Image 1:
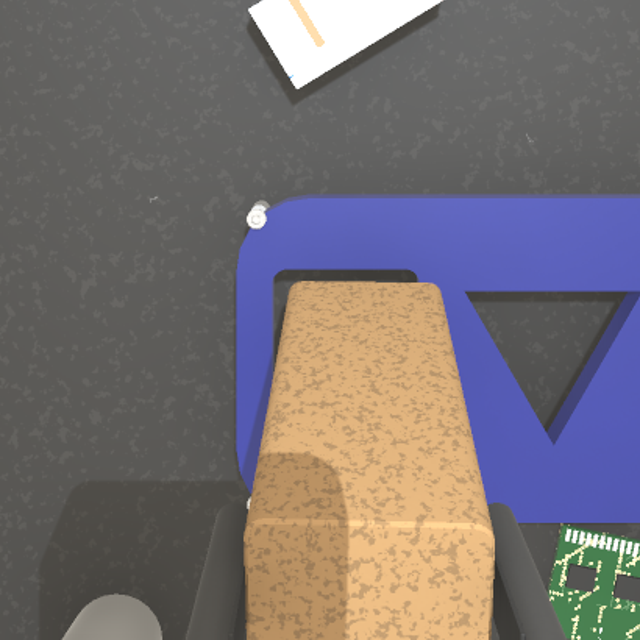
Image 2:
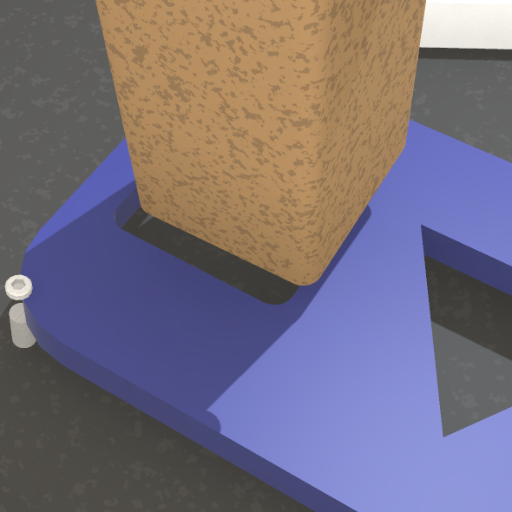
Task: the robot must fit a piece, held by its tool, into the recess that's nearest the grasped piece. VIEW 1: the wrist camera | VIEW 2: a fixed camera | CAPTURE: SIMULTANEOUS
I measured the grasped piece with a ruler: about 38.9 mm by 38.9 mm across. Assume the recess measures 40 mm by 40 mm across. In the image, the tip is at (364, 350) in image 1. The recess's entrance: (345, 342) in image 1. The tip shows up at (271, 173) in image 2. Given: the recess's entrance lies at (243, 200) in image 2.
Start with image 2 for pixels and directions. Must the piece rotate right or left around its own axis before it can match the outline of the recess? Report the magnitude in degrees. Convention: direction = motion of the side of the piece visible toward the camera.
right, 0.1°
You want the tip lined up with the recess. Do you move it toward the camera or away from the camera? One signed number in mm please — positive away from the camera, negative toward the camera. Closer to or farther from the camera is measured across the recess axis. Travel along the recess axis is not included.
0.9
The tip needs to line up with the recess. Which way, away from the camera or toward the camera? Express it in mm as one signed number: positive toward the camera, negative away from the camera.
-0.9
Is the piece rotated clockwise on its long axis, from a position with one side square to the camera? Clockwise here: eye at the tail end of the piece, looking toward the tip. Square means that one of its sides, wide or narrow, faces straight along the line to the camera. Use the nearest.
yes
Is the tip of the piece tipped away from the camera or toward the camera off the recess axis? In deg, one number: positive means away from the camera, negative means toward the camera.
9.5
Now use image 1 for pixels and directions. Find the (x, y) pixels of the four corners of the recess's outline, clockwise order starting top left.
(272, 269), (419, 269), (419, 416), (272, 416)
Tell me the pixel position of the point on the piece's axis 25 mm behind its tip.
(365, 407)
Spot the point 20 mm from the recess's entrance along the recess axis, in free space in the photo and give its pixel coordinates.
(347, 368)
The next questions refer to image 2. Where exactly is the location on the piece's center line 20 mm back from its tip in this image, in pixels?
(269, 109)
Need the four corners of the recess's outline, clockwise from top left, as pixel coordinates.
(210, 103), (378, 180), (281, 311), (105, 220)
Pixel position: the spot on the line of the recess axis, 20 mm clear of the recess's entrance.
(253, 129)
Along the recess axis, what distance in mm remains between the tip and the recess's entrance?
9.8 mm
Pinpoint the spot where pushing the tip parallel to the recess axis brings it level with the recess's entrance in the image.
(265, 206)
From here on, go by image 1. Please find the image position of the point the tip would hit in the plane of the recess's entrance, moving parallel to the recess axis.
(362, 338)
